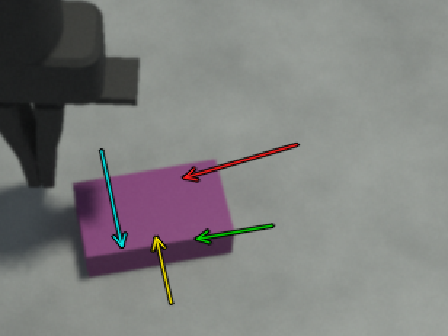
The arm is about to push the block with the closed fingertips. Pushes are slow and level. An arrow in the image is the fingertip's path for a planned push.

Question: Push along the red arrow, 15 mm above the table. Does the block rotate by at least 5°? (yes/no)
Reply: yes
